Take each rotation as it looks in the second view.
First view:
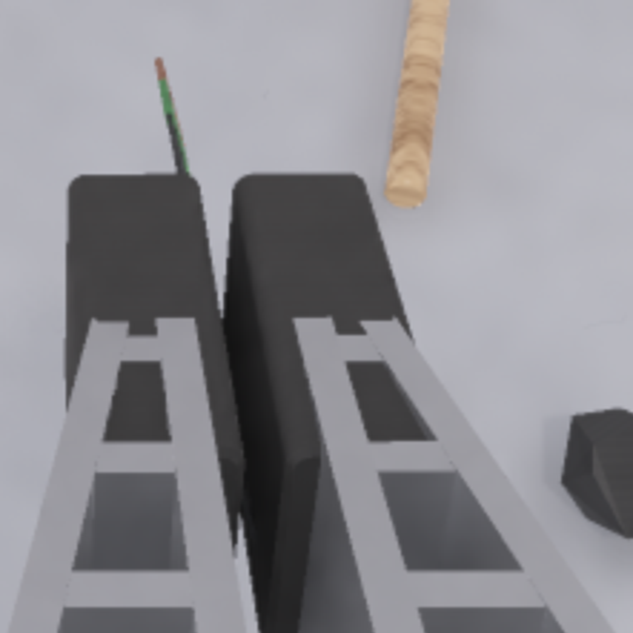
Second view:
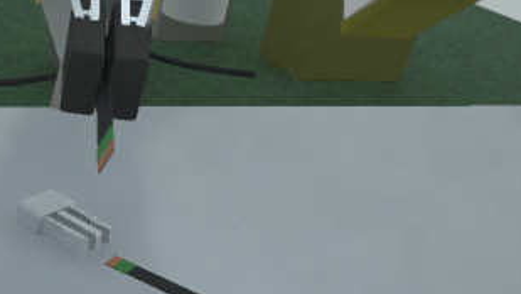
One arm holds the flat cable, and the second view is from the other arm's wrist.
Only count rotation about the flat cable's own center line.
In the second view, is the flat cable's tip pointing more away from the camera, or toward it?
toward
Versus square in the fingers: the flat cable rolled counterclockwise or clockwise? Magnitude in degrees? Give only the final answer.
clockwise, 15.6°
